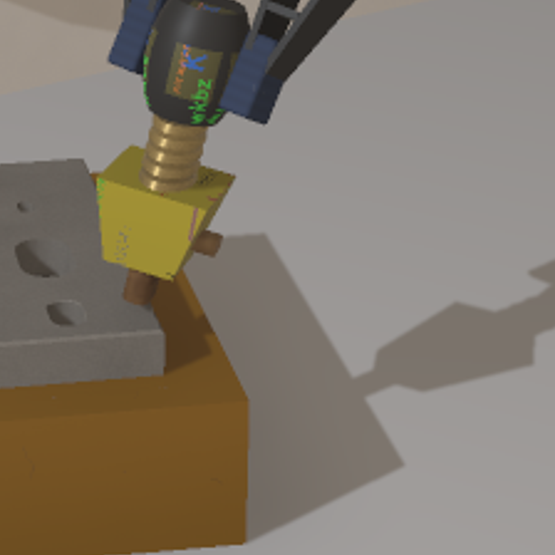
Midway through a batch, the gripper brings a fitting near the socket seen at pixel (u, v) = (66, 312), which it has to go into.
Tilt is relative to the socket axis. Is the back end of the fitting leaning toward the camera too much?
No
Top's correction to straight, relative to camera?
3° toward the camera.
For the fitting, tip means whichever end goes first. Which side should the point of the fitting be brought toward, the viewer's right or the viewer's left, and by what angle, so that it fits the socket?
The viewer's right, 13°
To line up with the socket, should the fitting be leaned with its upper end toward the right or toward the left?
Its upper end should be leaned toward the left.
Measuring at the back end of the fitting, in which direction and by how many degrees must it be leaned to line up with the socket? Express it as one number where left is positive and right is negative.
+13°
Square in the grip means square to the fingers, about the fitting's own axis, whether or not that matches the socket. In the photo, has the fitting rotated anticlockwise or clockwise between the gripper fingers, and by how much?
It has rotated 19° anticlockwise between the fingers.
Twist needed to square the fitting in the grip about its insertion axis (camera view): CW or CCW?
CW
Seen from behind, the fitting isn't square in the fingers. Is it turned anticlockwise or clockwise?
anticlockwise
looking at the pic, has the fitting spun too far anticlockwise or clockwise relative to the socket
clockwise
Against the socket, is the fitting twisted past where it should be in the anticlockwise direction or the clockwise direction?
clockwise
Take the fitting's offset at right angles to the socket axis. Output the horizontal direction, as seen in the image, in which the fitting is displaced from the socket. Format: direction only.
right
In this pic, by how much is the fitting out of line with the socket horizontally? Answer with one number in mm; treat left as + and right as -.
-16.4 mm
